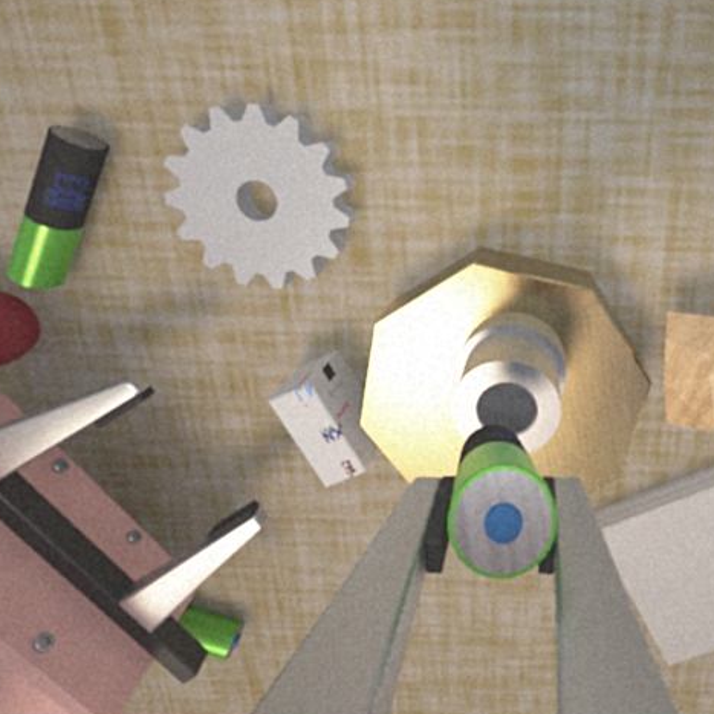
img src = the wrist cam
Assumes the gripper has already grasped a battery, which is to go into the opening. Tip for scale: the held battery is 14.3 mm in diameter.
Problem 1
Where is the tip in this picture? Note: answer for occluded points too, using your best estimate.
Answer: [492, 457]
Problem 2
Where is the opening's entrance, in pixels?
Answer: [506, 410]
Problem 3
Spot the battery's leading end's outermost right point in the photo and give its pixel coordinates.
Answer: [524, 461]
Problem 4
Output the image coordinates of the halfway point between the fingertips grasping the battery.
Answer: [498, 489]
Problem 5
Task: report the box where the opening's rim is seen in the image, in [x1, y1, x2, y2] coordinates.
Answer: [476, 383, 536, 436]
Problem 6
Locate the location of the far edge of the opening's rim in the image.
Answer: [502, 435]
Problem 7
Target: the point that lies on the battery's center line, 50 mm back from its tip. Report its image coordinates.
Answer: [503, 521]
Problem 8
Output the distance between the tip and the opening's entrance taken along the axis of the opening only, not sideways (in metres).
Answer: 0.0198 m
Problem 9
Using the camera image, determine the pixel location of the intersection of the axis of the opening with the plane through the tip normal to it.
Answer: [500, 457]
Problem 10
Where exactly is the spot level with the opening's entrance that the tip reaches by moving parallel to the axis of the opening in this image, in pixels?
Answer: [499, 410]
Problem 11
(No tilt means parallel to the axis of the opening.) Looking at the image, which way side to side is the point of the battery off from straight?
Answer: Left
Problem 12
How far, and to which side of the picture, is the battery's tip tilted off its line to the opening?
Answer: 3° to the left
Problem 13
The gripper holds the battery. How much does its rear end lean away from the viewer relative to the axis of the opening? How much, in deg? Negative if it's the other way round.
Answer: -27
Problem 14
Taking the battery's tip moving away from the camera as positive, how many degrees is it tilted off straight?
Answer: 27°
